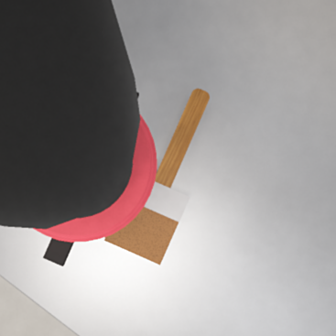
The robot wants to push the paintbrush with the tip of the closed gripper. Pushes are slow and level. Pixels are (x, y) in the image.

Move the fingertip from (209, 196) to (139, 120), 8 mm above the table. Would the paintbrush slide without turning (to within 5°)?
No.
